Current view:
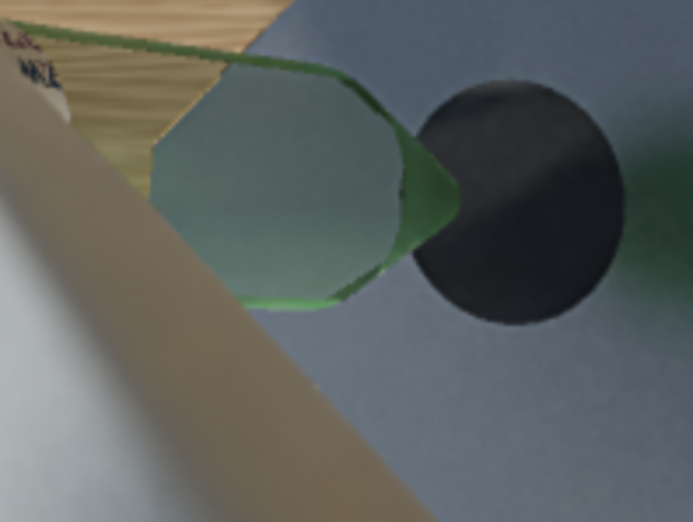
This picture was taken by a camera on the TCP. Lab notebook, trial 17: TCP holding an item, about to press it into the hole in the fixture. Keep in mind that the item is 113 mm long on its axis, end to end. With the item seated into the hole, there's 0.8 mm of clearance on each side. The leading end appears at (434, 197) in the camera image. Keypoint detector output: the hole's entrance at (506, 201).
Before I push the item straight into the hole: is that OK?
Yes. It's lined up and straight, so push it straight in.
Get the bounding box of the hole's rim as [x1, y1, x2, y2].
[400, 79, 624, 324]
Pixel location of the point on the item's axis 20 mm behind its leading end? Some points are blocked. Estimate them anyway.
(287, 184)
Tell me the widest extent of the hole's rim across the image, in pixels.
246
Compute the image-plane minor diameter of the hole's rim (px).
224
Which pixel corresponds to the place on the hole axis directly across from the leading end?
(433, 195)
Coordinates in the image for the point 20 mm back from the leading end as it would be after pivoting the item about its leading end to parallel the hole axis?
(288, 185)
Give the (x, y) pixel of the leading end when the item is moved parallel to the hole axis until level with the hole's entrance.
(507, 203)
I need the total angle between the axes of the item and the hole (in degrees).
0.4
